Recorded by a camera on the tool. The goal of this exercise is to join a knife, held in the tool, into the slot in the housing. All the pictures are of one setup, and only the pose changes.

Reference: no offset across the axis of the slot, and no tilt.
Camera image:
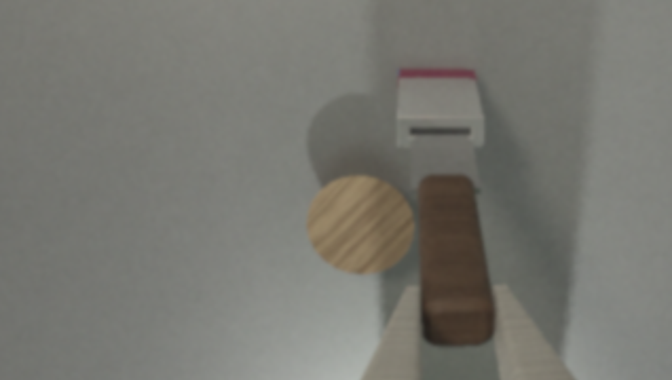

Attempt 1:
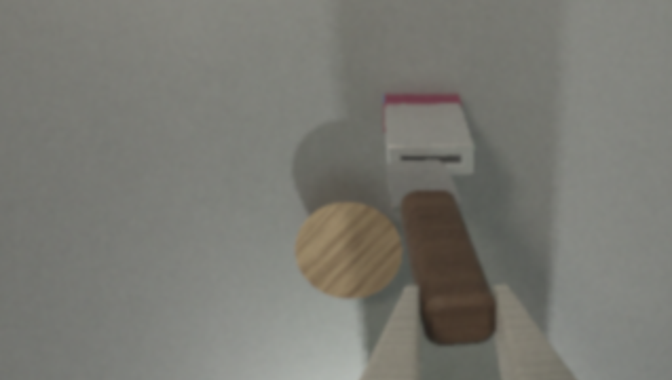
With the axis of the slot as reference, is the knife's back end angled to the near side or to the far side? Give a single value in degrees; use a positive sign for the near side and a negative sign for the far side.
4.7

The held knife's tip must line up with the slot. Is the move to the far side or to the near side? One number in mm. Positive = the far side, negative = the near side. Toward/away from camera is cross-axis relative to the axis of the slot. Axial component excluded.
1.9

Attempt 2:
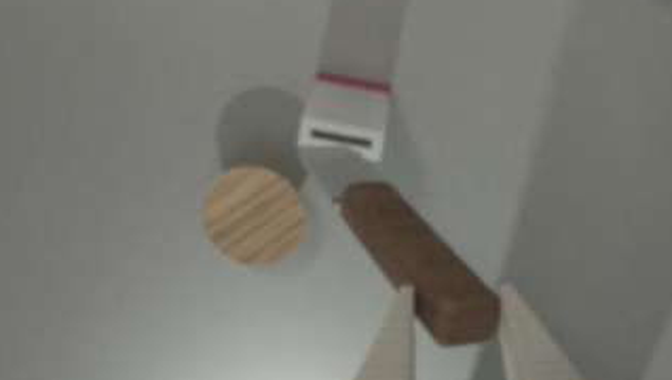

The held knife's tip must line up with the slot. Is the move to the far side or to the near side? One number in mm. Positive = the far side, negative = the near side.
1.0
